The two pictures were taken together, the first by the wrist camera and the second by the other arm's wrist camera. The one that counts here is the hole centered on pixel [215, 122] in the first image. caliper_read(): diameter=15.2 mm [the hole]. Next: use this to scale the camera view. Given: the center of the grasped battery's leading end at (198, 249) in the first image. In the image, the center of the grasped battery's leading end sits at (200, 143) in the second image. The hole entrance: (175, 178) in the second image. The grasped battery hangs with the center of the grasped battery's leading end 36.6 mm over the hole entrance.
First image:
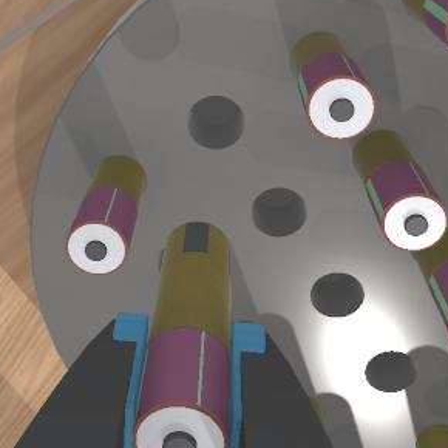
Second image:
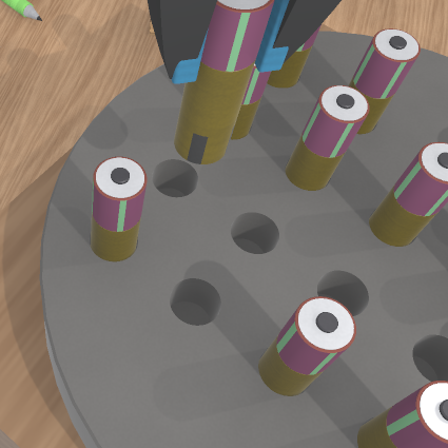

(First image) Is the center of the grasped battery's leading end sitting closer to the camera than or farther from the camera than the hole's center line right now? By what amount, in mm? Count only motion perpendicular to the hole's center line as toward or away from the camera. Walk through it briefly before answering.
The first image: tip at (198, 249), hole at (215, 122)
The second image: tip at (200, 143), hole at (175, 178)
Let g be the gap along the axis, d the offset away from the first image's camera, and s the offset to the right in the first image
s ≈ -2.2 mm
In the first image it looks 27.5 mm out along the axis: 0.38 g + 0.92 d + 0.02 s = 27.5
In the second image it looks 10.3 mm out along the axis: 0.59 g - 0.72 d + 0.36 s = 10.3
Solving: g = 36.8 mm, d = 14.7 mm
Final answer: 14.7 mm farther
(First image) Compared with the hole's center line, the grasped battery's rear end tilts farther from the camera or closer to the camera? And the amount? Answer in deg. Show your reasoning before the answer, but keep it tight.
Tip at (198, 249)
30 mm back along its center line: (189, 346)
If it were straight, that would be at (190, 346)
The difference has a component of 0.0 px farther from the camera
At about 4.69 px/mm, that's 0.0 / 4.69 = 0.0 mm
Its rear end leans asin(0.0 / 30) = 0° that way
Final answer: 0°
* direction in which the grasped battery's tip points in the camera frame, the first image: [0.07, -0.32, 0.95]
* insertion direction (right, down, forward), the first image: [0.06, -0.32, 0.95]
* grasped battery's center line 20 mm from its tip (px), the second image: (214, 91)
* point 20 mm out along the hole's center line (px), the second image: (184, 139)
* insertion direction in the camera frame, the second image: [-0.02, 0.49, 0.87]
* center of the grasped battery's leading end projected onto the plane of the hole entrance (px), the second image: (181, 216)
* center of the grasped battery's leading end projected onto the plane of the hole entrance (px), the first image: (204, 172)
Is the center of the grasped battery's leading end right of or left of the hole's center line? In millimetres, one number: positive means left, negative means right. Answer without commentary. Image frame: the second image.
-4.8
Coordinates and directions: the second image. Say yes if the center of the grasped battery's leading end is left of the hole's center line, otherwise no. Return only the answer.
no
